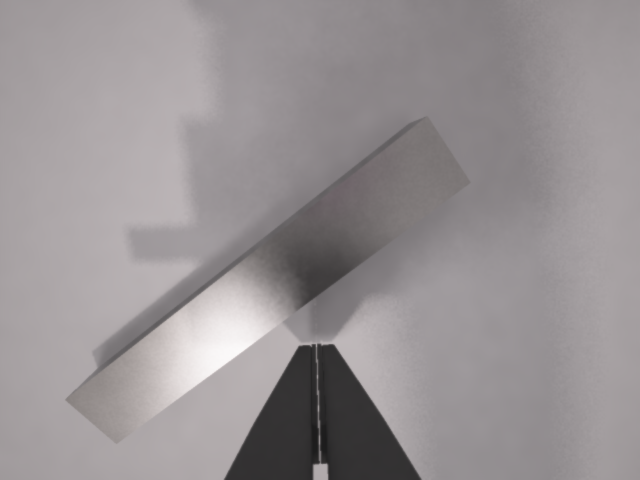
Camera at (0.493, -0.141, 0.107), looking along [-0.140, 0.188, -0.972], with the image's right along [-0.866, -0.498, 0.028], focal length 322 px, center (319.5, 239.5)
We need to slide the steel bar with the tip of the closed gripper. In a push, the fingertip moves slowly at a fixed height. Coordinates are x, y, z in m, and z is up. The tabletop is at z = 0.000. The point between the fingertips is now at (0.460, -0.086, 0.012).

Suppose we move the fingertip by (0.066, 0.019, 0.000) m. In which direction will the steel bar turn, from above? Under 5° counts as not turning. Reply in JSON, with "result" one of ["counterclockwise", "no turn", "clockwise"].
{"result": "clockwise"}

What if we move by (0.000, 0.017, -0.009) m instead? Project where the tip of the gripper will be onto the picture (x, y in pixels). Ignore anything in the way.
(294, 379)

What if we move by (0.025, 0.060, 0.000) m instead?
(173, 456)

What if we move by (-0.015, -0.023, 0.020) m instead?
(407, 360)

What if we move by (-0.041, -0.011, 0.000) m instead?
(436, 385)
